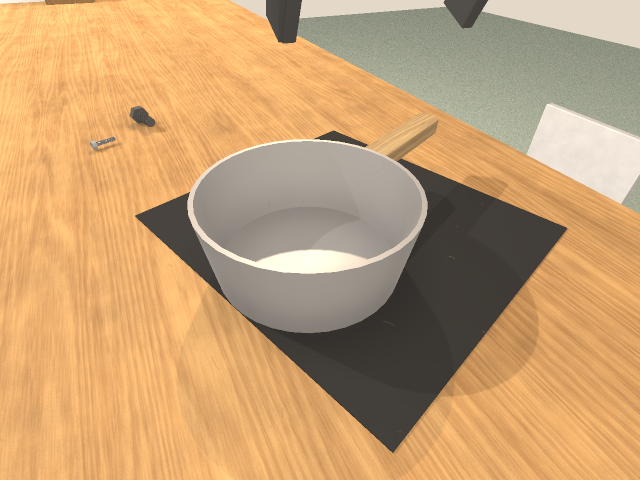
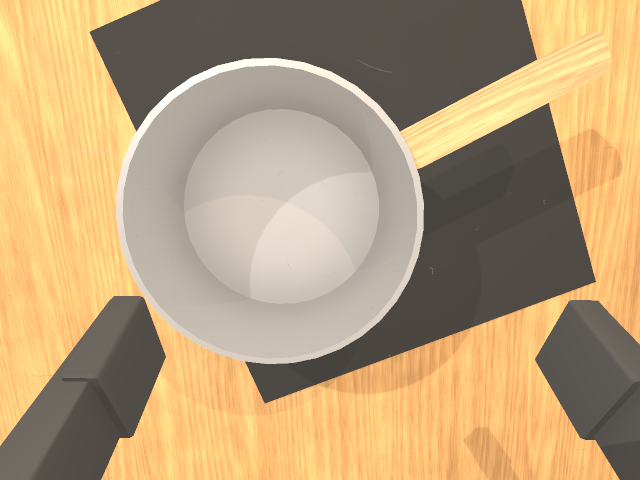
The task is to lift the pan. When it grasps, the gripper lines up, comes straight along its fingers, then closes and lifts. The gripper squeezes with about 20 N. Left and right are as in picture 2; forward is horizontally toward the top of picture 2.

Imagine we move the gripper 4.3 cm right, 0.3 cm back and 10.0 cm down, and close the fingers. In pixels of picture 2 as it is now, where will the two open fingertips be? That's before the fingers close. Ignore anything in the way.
(322, 253) and (507, 255)

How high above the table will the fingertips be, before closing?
7.0 cm

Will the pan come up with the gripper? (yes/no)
no

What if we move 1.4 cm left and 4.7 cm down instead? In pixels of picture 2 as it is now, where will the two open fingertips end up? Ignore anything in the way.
(175, 275) and (433, 278)

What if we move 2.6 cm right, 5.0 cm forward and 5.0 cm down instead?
(277, 139) and (547, 143)

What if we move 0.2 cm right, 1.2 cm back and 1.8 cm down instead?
(192, 338) and (512, 341)

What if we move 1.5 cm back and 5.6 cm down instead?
(219, 304) and (458, 307)

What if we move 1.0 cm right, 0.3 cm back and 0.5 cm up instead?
(190, 348) and (599, 351)

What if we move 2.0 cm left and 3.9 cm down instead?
(148, 282) and (423, 284)
